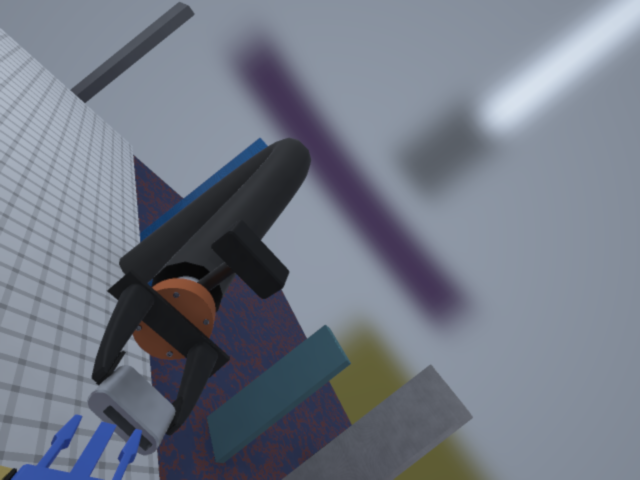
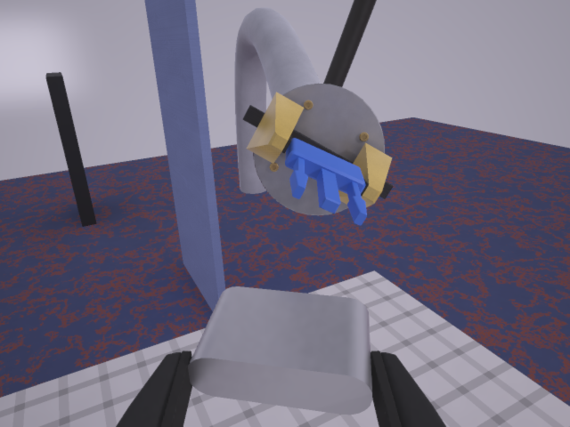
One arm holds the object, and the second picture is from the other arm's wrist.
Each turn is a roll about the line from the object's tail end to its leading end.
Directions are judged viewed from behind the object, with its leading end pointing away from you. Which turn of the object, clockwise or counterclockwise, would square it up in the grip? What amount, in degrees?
counterclockwise, 3.1°
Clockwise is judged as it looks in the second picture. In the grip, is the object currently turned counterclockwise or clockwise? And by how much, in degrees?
counterclockwise, 3.1°
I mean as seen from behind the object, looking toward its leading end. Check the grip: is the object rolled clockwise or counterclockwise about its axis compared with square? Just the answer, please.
clockwise
